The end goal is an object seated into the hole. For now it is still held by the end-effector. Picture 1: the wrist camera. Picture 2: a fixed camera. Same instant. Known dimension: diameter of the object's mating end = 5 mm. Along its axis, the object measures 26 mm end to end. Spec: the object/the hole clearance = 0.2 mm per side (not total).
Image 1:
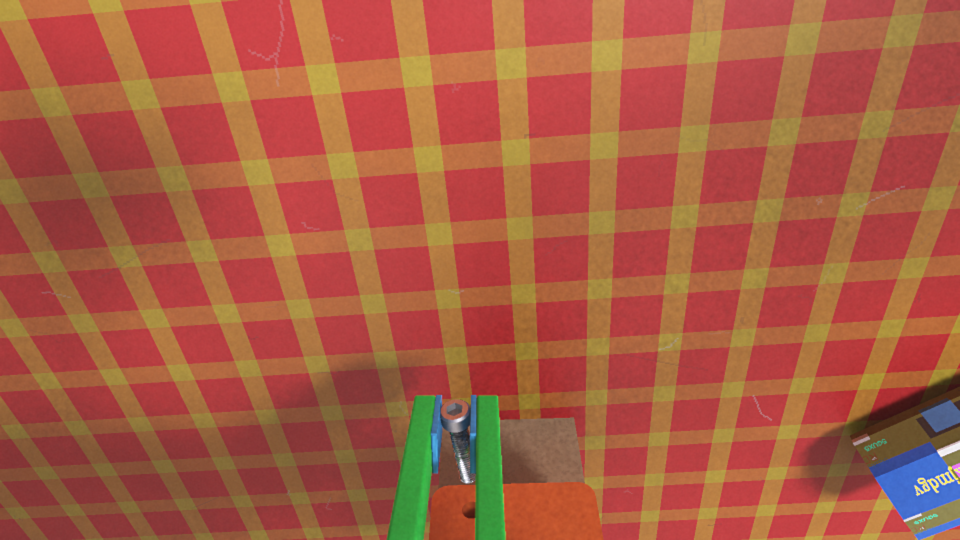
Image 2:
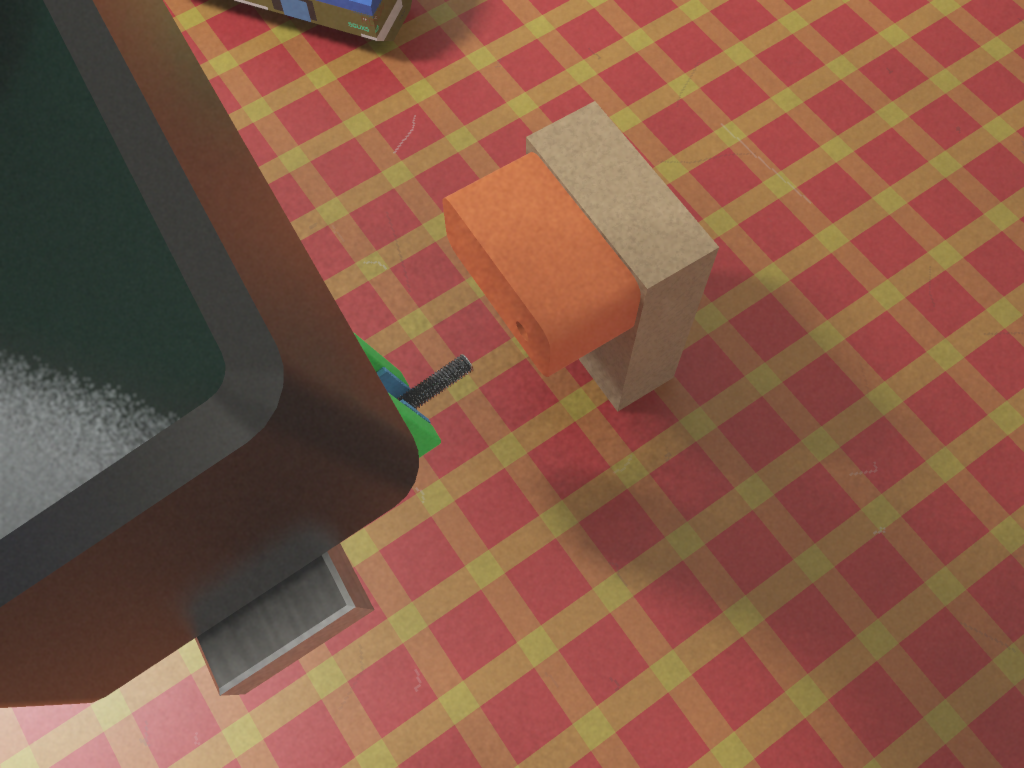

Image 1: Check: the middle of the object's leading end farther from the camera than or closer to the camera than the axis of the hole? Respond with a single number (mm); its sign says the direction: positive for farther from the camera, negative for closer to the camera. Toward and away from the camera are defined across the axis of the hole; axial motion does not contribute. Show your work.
Image 1: tip at [468, 476], hole at [471, 510]
Image 2: tip at [467, 362], hole at [522, 331]
Let g be the gap along the axis, d the offset away from image 1's camera, and s the offset to the right in image 1
s ≈ 0.0 mm
In image 1 it looks 8.5 mm out along the axis: 0.57 g + 0.82 d = 8.5
In image 2 it looks 14.6 mm out along the axis: 0.97 g + 0.22 d + 0.12 s = 14.6
Solving: g = 15.1 mm, d = -0.1 mm
=> -0.1
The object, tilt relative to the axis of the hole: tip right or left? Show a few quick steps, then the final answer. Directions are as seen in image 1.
Tip at [468, 476]
20 mm back along its center line: [457, 424]
If it were straight, that would be at [464, 424]
The difference has a component of 6.6 px left
At about 4.01 px/mm, that's 6.6 / 4.01 = 1.6 mm
Its back end leans asin(1.6 / 20) = 5° that way, so its tip points right
=> right
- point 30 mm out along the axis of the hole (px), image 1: [465, 437]
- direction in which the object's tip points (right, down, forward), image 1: [0.13, 0.82, 0.55]
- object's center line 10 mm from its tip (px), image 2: [432, 386]
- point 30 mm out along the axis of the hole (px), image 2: [412, 394]
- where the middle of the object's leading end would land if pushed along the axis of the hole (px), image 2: [522, 330]
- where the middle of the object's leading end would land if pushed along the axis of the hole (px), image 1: [471, 510]
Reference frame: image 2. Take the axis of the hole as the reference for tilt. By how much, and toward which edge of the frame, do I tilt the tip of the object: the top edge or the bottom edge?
4° toward the bottom edge
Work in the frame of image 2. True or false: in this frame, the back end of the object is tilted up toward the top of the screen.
False
